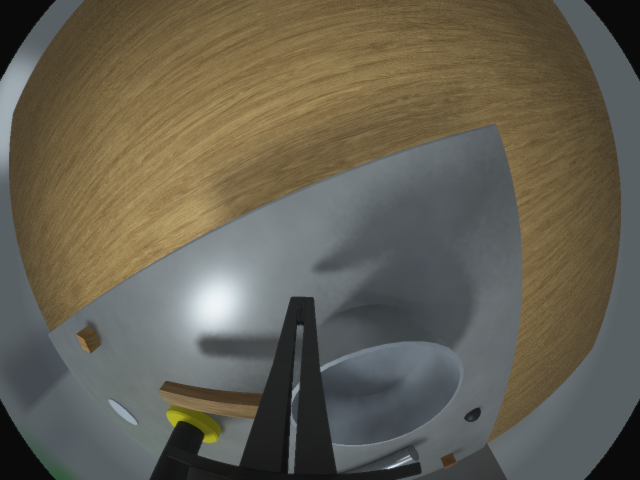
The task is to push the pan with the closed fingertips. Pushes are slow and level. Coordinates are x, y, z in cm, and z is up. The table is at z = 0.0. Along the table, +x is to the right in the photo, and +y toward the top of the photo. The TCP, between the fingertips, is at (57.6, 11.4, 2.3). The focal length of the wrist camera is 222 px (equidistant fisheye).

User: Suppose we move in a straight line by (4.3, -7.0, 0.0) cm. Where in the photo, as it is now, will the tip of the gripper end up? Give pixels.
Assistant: (355, 367)

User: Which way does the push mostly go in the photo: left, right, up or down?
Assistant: down

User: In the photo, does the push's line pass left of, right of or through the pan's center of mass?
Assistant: Through it

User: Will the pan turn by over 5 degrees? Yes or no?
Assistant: No
